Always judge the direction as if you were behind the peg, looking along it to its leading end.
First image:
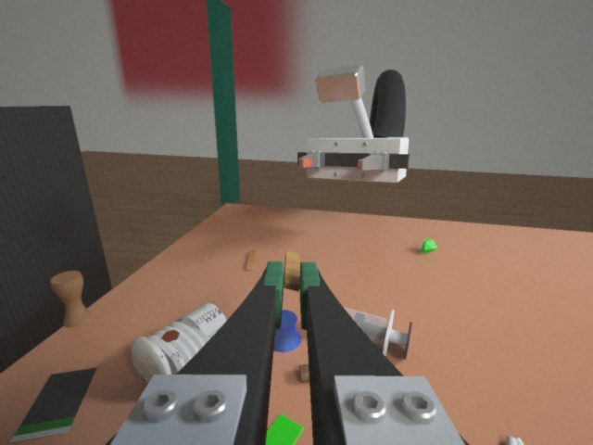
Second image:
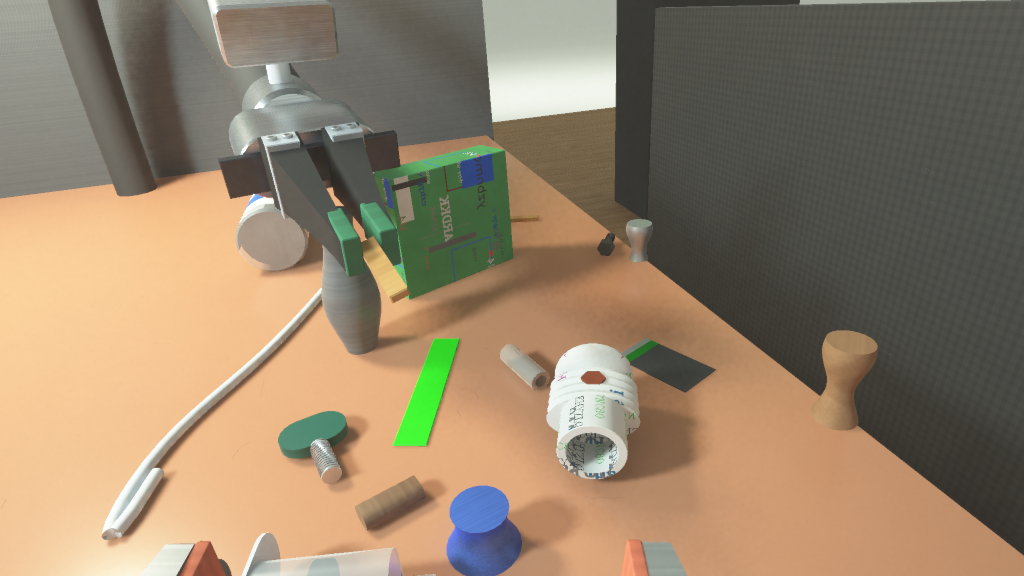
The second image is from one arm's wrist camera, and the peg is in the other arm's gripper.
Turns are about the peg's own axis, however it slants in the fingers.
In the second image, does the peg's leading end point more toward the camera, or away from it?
toward

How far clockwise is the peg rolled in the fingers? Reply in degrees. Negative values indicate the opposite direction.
15
